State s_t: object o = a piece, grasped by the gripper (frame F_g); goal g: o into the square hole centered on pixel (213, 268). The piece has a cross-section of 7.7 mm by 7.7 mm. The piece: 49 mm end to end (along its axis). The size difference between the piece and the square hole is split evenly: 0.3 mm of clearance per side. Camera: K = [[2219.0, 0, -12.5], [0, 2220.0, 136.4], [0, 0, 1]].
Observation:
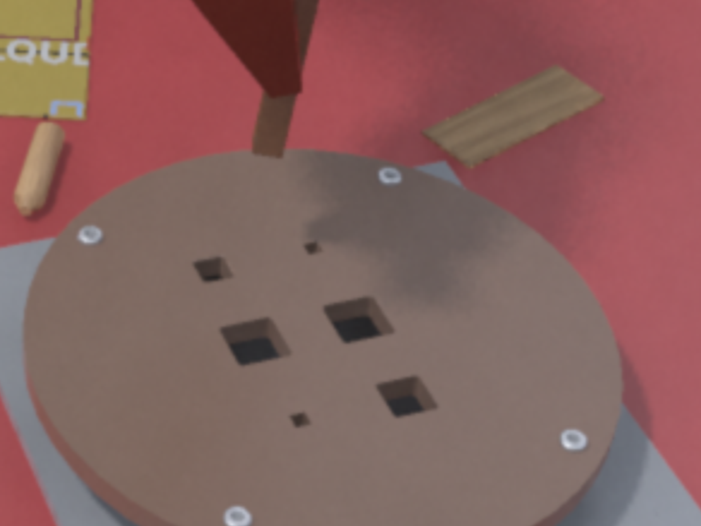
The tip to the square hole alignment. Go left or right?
Left
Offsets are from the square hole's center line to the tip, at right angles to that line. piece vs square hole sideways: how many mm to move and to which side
9.9 mm, left
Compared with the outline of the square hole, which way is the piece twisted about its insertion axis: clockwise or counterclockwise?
It's twisted clockwise.
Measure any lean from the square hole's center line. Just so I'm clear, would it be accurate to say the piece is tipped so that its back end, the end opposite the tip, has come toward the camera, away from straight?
No
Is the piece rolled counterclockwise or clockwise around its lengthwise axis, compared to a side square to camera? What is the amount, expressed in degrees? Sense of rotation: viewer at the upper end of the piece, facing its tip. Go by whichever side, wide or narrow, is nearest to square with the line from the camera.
Hard to tell from this view: somewhere between 9° clockwise and 20° counterclockwise. I'd look again from closer, or from another side.
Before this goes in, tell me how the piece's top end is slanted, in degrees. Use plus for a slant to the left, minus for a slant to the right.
-5°
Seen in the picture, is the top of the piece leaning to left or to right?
right
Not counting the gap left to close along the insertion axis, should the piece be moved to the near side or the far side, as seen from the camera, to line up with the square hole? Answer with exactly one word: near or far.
near
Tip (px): [266, 149]
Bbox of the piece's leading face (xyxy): [251, 139, 282, 159]
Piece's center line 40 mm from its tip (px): [299, 8]
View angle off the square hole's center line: 48°
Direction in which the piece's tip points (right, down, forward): [-0.13, 0.85, 0.51]
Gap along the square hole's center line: 34.0 mm
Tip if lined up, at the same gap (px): [224, 166]
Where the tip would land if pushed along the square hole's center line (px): [254, 250]
